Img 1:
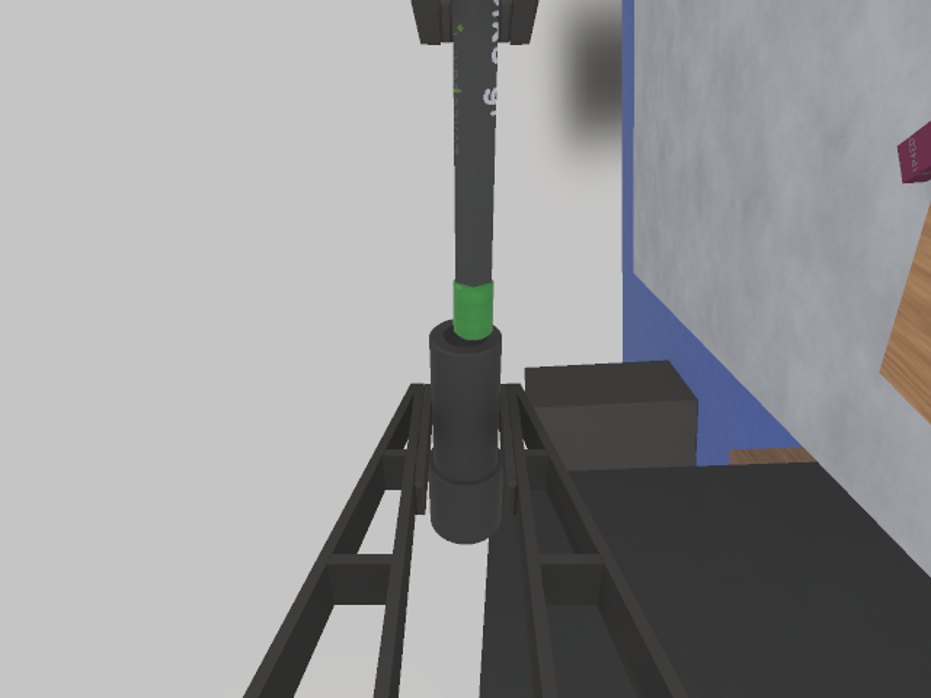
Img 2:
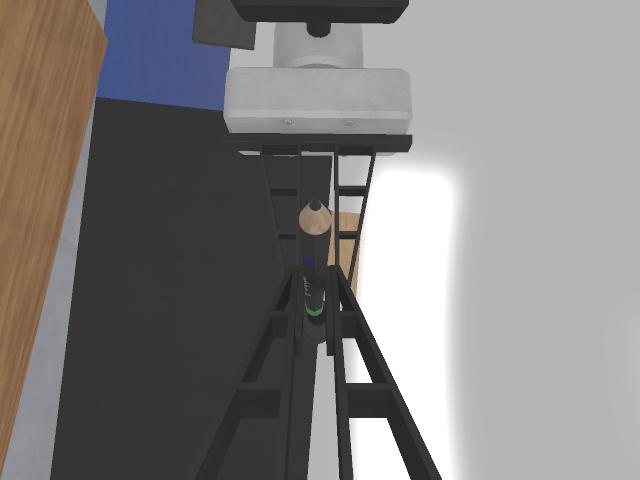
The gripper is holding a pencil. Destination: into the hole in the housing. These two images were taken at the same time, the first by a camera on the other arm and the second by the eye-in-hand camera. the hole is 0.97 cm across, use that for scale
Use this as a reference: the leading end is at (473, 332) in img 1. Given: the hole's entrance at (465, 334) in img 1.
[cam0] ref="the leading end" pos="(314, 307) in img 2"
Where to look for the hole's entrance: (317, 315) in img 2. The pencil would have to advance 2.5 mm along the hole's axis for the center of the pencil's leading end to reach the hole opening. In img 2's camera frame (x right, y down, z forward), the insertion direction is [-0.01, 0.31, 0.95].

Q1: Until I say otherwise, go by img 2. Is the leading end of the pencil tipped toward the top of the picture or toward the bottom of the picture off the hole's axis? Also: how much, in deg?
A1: 0.0°

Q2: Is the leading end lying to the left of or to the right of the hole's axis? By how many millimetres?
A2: 1.5 mm left

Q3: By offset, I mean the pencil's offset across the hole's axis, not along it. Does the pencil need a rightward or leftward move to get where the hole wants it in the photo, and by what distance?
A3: Rightward, 1.5 mm

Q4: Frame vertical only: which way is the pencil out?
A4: Toward the top

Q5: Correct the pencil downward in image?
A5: Yes
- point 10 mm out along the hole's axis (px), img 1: (465, 293)
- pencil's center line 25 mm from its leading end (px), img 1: (473, 216)
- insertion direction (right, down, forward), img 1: [0.00, 0.84, 0.55]
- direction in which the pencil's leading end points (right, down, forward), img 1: [0.00, 0.84, 0.55]
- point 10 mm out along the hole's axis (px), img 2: (317, 312)
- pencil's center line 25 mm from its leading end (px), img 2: (314, 297)
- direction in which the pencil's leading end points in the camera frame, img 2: [-0.01, 0.32, 0.95]
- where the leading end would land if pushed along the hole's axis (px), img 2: (314, 308)
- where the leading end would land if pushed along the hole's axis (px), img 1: (472, 342)

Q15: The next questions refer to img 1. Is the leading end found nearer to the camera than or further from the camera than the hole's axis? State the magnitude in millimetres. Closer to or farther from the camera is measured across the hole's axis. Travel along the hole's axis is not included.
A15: 3.2 mm nearer

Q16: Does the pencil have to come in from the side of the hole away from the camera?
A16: No
